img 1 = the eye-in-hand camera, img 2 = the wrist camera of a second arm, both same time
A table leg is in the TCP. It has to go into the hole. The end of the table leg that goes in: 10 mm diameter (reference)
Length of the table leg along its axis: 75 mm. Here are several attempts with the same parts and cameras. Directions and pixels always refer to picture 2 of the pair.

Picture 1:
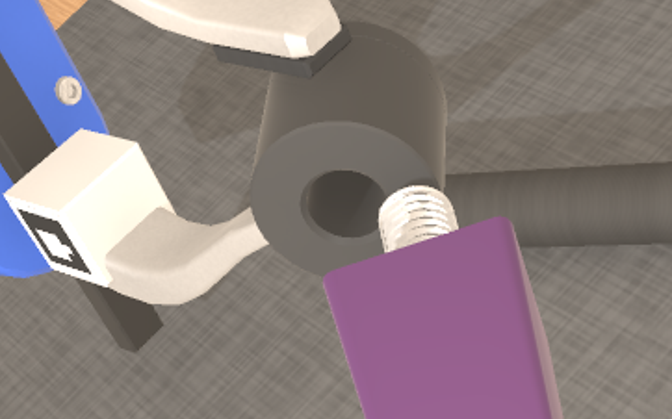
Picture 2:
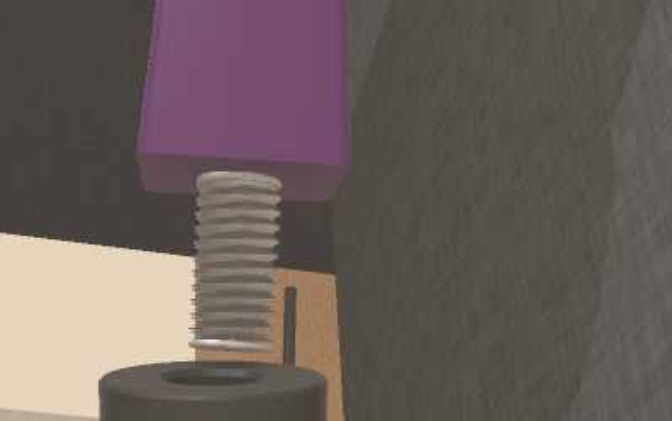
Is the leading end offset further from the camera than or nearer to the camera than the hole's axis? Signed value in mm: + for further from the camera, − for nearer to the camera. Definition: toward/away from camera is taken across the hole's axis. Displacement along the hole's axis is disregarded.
8.6

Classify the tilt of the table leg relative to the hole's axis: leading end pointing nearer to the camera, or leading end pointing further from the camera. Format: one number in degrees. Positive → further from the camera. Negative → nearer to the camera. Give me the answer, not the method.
-10

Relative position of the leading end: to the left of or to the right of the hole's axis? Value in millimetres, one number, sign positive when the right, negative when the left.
1.9
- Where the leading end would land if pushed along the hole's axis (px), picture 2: [230, 364]

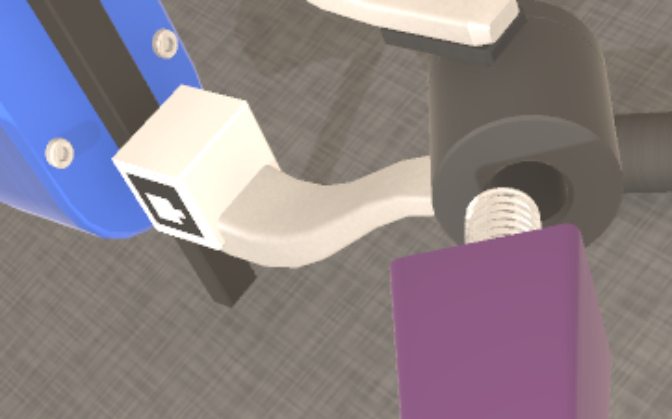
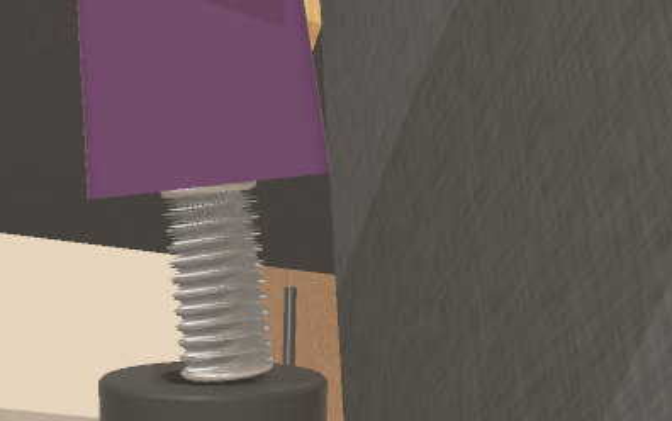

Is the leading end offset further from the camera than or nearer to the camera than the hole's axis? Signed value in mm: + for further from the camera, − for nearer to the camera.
-3.7

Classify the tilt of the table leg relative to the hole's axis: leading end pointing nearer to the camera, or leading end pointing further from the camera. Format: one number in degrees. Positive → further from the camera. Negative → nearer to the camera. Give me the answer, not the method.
1

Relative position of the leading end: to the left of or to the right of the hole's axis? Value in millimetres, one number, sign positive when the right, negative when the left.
1.5
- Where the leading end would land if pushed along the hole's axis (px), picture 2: [227, 382]

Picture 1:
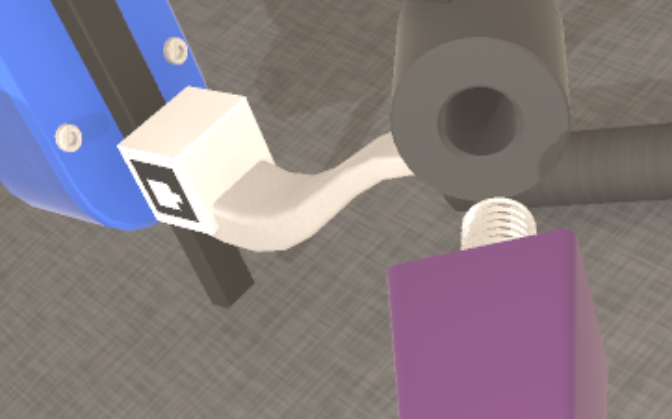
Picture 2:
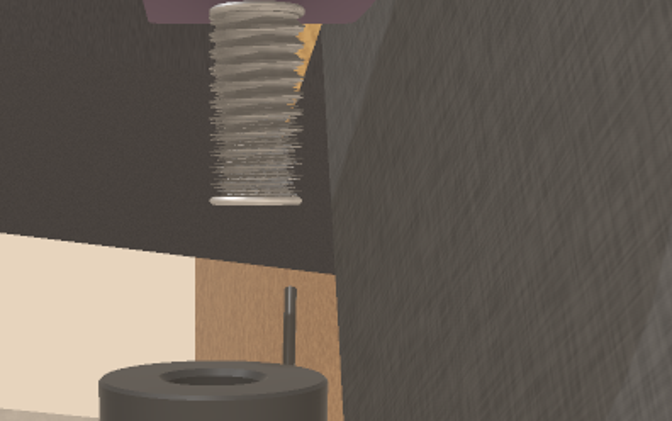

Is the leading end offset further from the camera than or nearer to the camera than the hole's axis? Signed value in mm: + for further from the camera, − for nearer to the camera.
1.4

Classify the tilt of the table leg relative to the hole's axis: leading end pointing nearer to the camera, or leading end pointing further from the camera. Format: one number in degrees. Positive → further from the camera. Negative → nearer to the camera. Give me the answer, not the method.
0

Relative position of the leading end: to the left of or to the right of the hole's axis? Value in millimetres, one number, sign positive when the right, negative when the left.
4.5
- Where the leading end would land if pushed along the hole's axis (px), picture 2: [254, 374]

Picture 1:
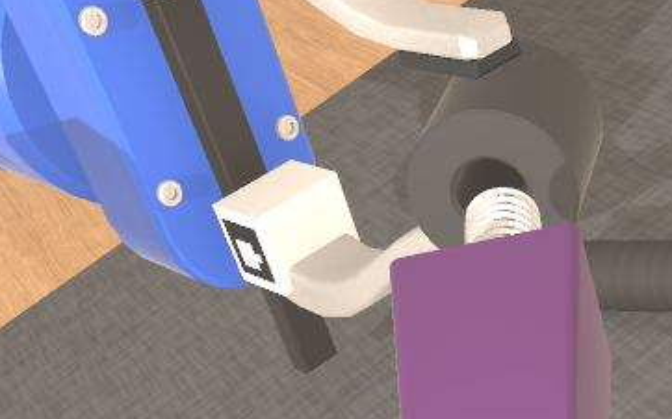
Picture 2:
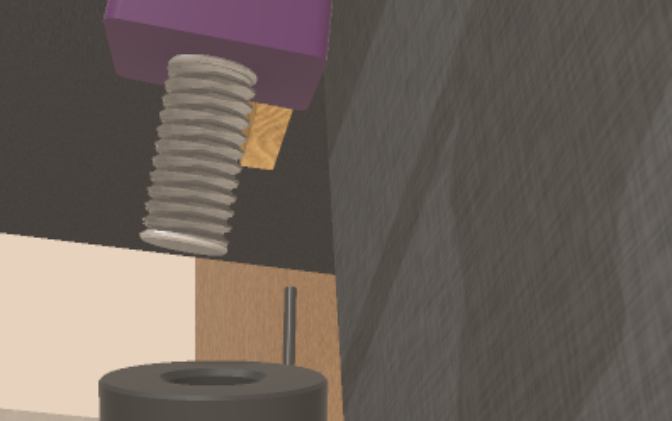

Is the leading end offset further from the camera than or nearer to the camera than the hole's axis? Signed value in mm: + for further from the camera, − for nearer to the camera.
5.2

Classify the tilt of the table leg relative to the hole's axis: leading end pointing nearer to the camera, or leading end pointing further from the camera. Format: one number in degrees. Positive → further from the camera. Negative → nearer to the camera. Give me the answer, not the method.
-10

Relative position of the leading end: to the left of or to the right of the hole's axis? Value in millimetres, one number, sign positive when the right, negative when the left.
-3.1
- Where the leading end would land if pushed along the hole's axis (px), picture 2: [184, 369]

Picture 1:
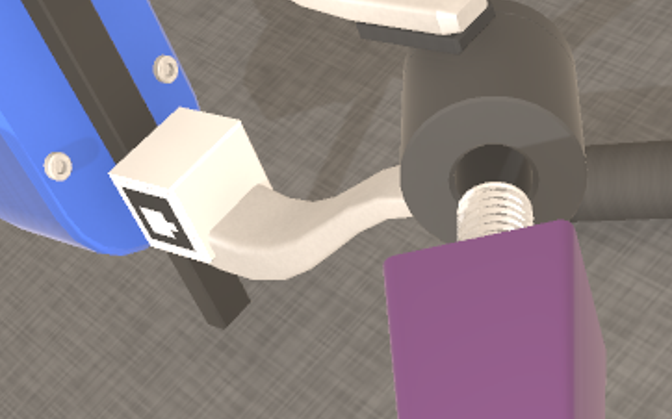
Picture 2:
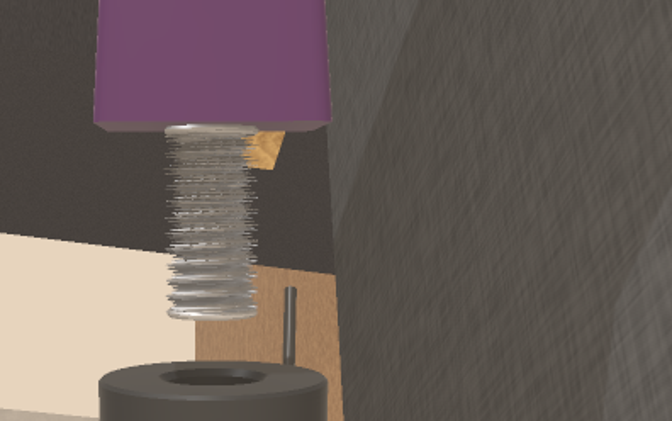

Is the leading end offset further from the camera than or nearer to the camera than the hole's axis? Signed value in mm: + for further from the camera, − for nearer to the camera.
0.0

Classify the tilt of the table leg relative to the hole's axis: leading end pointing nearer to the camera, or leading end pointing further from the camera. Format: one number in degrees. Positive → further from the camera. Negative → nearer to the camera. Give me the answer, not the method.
0

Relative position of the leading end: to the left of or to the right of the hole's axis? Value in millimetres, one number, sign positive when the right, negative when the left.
-0.1
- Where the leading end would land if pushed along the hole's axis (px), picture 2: [212, 376]

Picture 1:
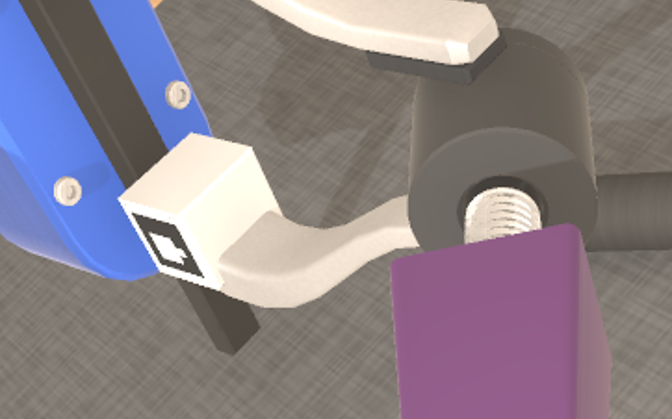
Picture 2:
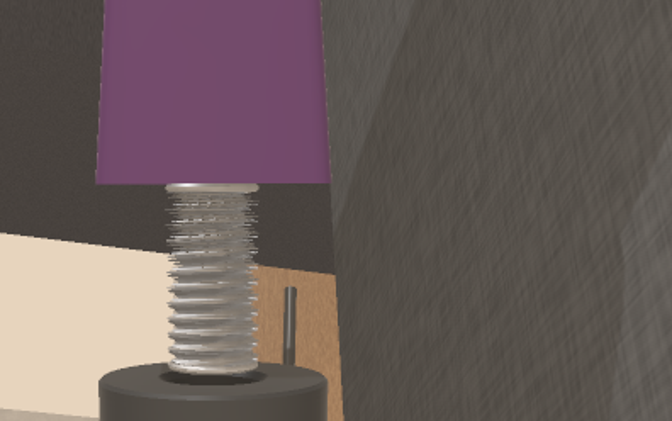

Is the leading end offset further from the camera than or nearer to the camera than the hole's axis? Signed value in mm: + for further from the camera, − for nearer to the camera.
0.0

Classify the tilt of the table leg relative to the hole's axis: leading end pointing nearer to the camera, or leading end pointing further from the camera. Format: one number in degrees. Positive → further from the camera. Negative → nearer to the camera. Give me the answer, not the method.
0

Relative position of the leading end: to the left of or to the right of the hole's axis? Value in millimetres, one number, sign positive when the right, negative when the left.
0.0
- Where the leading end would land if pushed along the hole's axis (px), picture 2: [213, 376]
